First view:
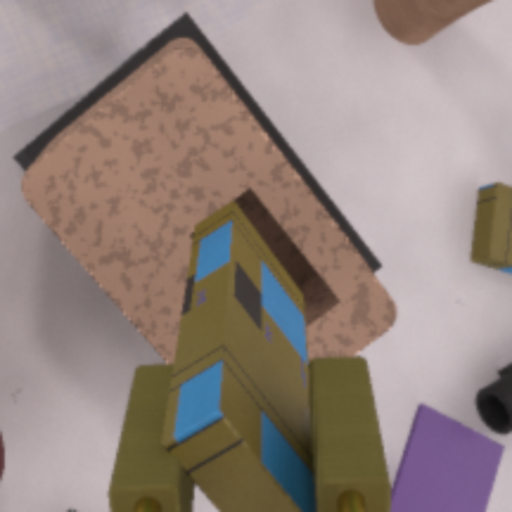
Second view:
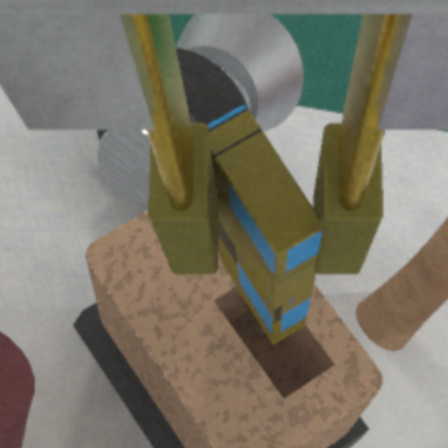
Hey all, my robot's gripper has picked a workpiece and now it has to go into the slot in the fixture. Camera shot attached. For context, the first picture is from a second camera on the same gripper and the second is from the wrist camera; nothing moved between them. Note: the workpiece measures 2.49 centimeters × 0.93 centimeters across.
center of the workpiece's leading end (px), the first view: x=250, y=259
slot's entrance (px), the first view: x=265, y=269
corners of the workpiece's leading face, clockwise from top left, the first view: x=195, y=224, x=233, y=199, x=303, y=294, x=265, y=317
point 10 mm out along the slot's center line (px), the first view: x=270, y=281
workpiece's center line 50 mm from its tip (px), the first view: x=247, y=381
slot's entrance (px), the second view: x=273, y=332
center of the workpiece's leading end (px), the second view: x=262, y=293
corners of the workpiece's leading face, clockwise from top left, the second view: x=221, y=261, x=252, y=243, x=304, y=325, x=272, y=345
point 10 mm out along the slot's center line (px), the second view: x=277, y=319
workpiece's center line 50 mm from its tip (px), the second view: x=261, y=234
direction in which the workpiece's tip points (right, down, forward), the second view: [0.00, 0.22, 0.97]
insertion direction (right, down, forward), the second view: [-0.09, 0.37, 0.93]
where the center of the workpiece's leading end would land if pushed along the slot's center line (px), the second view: x=258, y=312
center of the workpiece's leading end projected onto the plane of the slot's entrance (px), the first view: x=245, y=245

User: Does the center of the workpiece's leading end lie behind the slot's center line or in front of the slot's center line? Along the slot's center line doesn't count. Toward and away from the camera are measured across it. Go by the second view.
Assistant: behind

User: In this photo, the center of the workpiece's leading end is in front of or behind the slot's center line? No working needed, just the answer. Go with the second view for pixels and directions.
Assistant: behind

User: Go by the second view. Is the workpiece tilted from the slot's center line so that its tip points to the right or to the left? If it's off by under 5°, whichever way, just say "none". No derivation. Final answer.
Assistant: none

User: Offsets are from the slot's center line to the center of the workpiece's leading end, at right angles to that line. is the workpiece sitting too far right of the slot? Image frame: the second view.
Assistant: no

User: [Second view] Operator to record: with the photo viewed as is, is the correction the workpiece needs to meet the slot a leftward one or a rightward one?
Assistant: Rightward

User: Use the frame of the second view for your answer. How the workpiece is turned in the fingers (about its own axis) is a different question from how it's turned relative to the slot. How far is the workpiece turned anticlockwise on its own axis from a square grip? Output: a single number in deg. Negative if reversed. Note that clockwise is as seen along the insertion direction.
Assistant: 32

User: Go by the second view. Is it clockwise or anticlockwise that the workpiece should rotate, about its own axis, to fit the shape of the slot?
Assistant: anticlockwise

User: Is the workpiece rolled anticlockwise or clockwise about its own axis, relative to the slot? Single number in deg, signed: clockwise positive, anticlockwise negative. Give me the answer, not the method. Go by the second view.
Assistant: 3

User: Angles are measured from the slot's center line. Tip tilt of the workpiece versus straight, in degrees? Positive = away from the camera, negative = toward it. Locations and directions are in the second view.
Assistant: +10°

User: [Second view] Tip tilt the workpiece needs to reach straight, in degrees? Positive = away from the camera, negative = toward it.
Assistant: -10°
